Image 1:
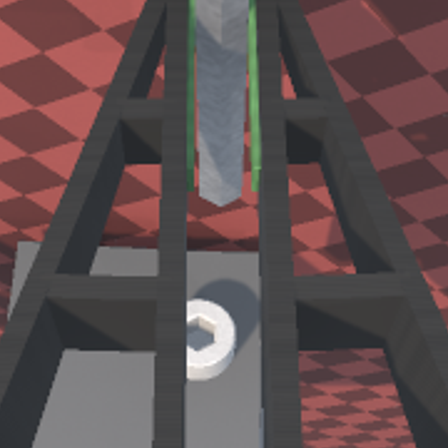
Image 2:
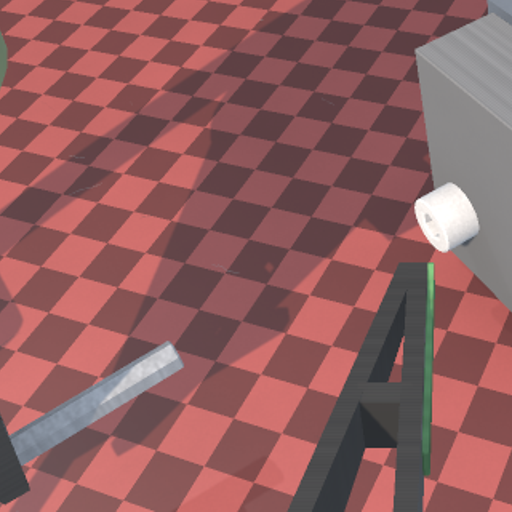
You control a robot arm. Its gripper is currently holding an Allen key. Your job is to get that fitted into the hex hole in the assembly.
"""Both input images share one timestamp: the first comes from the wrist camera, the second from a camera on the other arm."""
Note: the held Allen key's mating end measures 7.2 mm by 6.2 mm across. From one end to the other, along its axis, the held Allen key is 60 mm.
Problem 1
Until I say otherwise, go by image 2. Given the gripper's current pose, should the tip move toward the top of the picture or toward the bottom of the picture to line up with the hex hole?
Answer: down
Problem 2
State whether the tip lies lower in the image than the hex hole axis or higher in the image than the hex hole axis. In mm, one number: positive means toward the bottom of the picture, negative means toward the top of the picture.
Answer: -3
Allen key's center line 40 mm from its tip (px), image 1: (221, 23)
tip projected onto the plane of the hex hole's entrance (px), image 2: (422, 216)
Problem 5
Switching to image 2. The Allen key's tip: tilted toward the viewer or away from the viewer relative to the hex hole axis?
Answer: toward
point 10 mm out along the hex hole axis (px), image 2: (397, 245)
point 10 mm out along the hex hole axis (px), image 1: (198, 315)
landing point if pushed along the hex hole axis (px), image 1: (216, 335)
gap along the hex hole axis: 67 mm
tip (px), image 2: (177, 353)
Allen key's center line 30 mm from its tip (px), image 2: (51, 429)
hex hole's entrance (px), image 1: (198, 331)
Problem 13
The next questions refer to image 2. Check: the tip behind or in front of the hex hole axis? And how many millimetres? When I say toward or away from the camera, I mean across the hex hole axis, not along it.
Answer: behind, 2 mm
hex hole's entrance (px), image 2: (430, 226)
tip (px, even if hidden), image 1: (220, 187)
